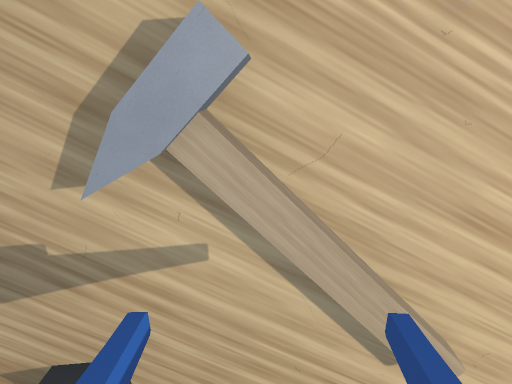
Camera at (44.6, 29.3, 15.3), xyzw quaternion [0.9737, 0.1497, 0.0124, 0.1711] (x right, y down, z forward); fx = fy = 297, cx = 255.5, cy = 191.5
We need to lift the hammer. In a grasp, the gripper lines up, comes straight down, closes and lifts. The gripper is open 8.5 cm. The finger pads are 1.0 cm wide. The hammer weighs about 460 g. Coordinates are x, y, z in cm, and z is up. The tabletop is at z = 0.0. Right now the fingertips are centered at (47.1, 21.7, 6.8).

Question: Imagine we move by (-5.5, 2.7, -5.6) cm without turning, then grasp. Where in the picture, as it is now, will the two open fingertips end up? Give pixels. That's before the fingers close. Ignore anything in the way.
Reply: (92, 167) and (263, 166)

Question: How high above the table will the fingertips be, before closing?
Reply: 1.2 cm

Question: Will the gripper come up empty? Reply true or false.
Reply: true

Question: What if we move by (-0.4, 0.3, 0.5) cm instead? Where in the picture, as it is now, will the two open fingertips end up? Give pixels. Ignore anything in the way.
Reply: (135, 321) and (385, 323)

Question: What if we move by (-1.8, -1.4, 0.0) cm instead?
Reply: (95, 337) and (323, 339)

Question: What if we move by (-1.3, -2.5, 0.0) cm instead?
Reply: (106, 362) and (326, 364)

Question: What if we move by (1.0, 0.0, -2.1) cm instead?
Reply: (190, 291) and (389, 291)

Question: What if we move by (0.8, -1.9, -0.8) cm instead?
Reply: (166, 347) and (375, 349)

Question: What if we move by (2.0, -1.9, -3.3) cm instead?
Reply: (206, 310) and (381, 311)
